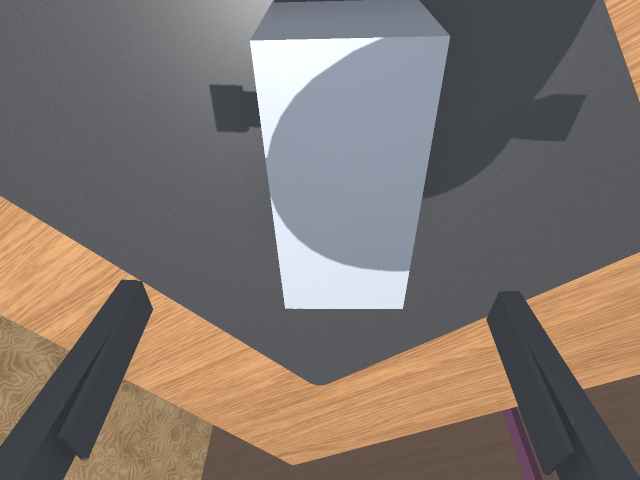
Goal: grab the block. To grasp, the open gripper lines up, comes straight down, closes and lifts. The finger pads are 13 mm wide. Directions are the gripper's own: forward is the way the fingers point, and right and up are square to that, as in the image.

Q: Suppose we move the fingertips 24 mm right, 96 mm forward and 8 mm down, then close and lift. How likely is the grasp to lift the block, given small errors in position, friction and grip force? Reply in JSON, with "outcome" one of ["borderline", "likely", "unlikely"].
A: {"outcome": "likely"}

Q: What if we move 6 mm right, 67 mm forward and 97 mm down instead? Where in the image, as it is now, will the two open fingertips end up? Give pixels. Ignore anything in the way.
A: (242, 318) and (417, 323)

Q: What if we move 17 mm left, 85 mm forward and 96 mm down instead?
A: (210, 293) and (375, 298)
